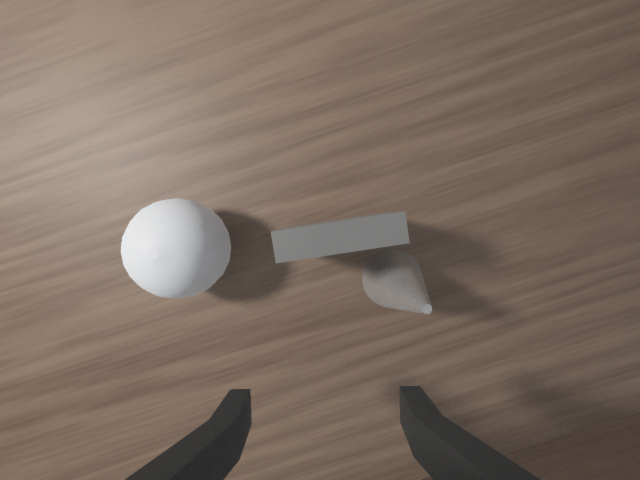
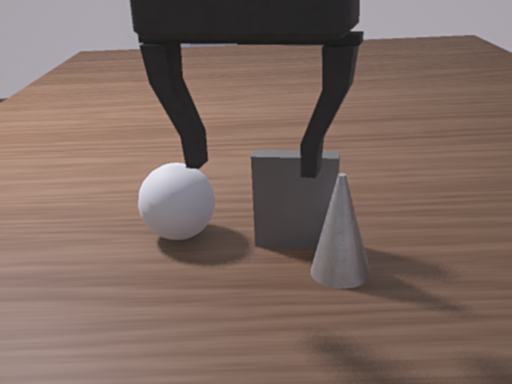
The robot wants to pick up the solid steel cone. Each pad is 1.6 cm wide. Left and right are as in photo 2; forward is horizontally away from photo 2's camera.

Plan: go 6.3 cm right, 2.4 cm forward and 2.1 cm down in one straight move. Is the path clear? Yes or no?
Yes
